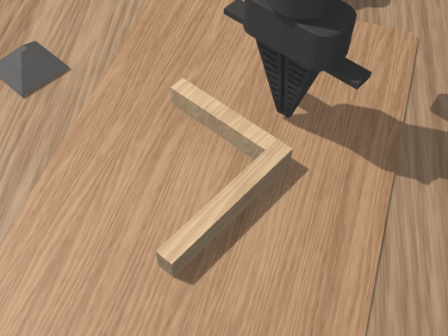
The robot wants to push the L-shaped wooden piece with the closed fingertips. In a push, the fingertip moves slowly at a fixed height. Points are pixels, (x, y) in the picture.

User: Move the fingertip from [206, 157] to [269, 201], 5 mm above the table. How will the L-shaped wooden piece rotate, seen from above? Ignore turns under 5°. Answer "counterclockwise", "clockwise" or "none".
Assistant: none

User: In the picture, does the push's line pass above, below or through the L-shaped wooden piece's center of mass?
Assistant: Through it

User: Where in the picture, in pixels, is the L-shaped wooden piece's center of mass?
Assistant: [225, 166]

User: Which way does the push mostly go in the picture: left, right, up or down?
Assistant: right
